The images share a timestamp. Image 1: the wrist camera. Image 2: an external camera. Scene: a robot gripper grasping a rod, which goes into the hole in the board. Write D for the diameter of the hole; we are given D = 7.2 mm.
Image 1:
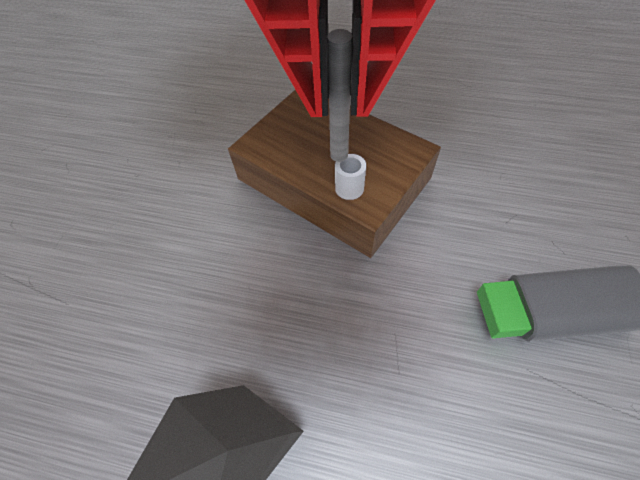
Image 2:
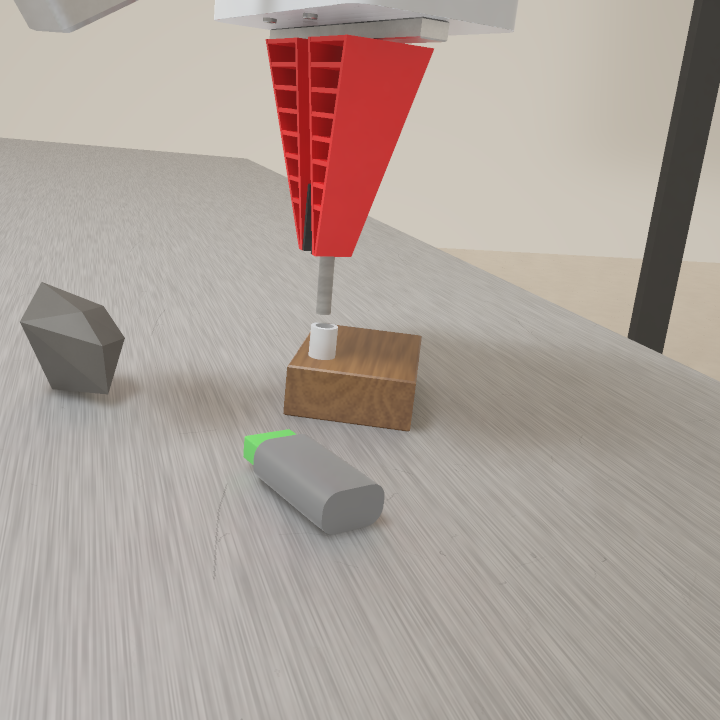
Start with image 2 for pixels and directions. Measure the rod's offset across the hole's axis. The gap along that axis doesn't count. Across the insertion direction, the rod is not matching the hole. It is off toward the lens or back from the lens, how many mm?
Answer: Back from the lens, 3.8 mm.

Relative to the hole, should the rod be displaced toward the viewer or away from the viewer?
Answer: Toward the viewer

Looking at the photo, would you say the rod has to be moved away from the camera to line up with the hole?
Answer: No

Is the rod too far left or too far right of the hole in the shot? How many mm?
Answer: Left, 1.0 mm
